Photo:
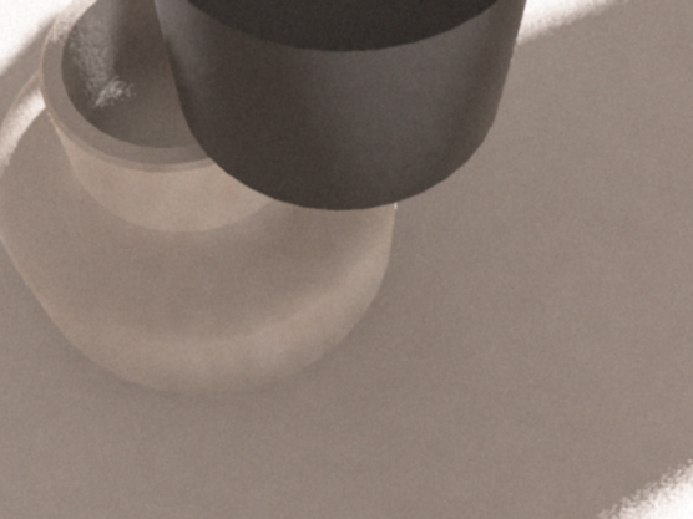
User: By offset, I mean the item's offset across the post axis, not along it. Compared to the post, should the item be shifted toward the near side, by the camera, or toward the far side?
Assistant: Toward the far side, 12.9 mm.

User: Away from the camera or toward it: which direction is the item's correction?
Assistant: Away from the camera.

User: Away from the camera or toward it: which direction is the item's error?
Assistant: Toward the camera.

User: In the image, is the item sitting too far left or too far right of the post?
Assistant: Right
